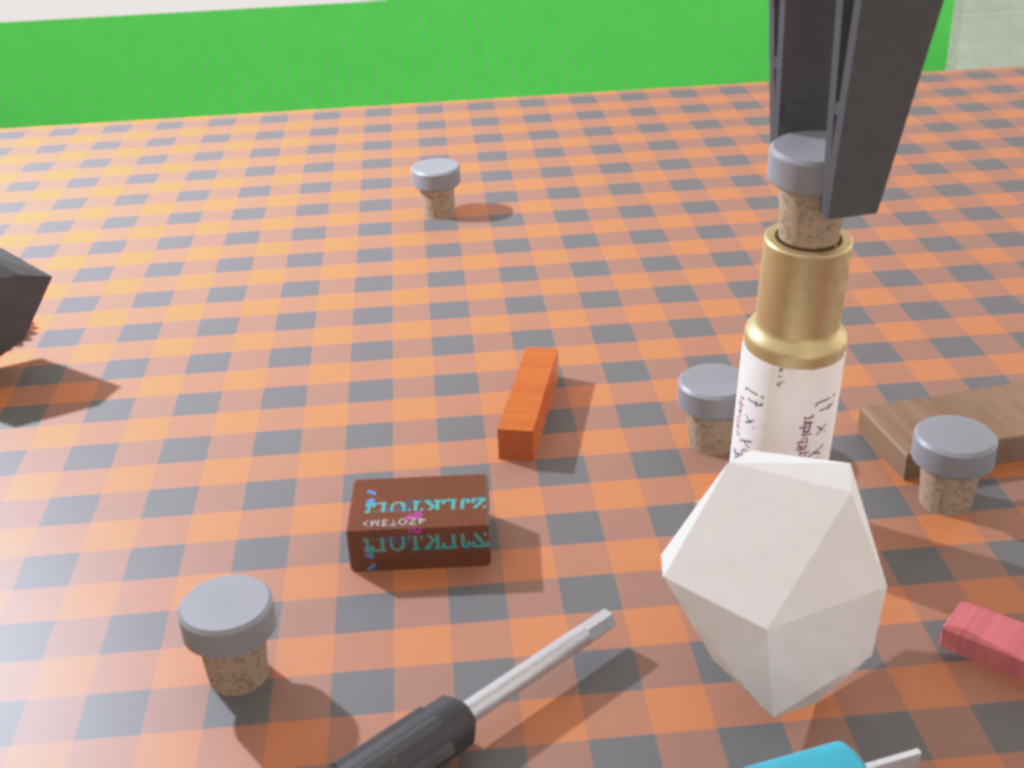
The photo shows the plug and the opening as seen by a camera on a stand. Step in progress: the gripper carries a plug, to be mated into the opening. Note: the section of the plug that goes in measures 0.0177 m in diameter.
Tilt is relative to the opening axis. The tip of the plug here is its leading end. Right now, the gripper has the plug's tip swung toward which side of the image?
Right

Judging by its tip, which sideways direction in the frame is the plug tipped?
Right

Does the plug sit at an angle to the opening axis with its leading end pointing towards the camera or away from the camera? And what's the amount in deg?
1° towards

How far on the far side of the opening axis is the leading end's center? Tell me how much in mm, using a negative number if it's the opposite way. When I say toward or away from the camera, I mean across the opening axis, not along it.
0

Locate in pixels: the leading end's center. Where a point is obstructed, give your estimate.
[808, 235]

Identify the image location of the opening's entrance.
[808, 237]

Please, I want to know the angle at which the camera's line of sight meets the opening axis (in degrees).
64

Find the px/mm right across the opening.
3.8

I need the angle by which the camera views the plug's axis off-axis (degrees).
66

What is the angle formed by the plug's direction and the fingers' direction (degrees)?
2

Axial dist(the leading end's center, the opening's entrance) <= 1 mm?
Yes

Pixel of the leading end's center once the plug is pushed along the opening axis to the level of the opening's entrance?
[808, 237]

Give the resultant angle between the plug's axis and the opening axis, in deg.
2
